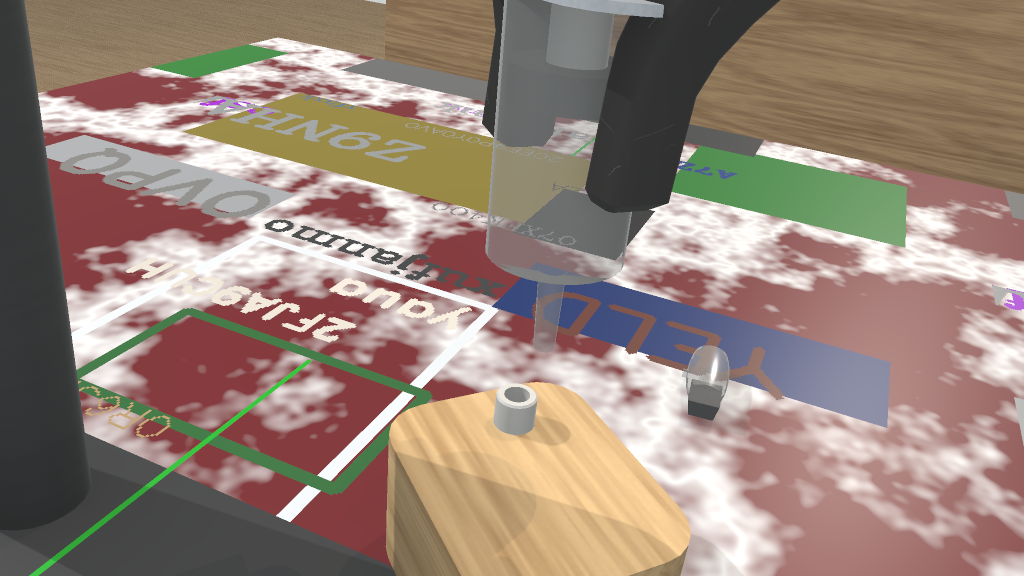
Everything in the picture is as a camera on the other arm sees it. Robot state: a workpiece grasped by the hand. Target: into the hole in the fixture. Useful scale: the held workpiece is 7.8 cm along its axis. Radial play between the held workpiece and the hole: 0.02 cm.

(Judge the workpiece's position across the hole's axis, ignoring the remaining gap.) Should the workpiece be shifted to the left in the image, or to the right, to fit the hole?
It should be shifted to the left.
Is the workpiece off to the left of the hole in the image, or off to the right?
It's off to the right.
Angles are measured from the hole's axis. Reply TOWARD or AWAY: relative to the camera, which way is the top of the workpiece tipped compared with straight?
AWAY
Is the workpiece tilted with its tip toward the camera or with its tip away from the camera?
It's tilted 2° with its tip toward the camera.
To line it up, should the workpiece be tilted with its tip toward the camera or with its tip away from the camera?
Tilt it 2° with its tip away from the camera.
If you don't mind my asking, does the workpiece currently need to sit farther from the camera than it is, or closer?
farther
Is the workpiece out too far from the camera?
No
